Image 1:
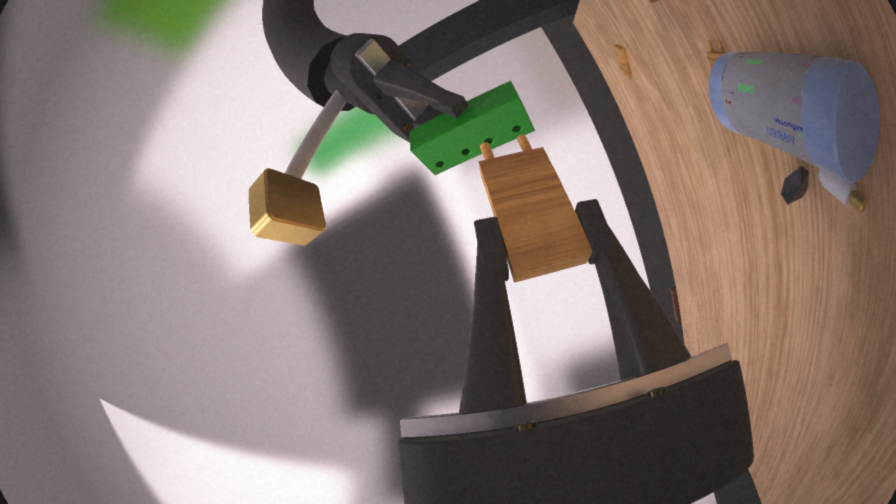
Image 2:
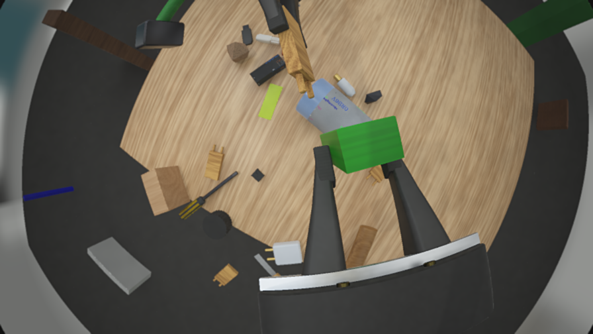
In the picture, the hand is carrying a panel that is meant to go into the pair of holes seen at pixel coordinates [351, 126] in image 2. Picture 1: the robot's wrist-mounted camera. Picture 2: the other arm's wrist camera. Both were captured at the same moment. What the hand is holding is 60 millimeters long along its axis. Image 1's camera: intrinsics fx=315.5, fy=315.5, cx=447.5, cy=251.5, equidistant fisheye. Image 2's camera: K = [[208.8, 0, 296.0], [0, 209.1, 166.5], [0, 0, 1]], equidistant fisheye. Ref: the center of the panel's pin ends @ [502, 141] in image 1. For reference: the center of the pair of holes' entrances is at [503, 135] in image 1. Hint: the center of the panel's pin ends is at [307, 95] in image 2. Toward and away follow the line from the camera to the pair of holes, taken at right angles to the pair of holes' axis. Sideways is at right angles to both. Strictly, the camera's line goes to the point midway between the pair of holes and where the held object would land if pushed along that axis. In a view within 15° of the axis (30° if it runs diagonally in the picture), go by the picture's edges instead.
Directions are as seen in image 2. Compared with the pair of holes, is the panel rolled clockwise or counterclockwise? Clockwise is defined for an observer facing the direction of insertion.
Clockwise

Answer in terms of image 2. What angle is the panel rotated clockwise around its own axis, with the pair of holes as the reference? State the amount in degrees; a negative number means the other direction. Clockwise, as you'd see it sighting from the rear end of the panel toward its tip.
20

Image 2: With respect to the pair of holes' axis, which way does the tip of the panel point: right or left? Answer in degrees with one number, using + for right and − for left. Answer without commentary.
-1

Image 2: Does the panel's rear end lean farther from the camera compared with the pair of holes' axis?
Yes

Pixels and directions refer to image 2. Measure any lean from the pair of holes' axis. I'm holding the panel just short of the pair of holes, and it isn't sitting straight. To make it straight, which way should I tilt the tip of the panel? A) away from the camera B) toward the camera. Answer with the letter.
A
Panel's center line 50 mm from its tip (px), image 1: [544, 242]
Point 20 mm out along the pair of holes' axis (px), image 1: [512, 162]
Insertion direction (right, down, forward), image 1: [-0.11, -0.88, 0.47]
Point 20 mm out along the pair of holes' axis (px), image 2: [342, 93]
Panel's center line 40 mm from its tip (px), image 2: [292, 39]
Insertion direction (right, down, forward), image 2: [0.26, 0.96, 0.11]
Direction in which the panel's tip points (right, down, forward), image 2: [0.23, 0.97, 0.05]
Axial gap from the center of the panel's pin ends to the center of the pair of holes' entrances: 24.2 mm
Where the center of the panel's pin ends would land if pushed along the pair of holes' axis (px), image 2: [318, 134]
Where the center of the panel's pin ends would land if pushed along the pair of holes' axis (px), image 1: [491, 107]
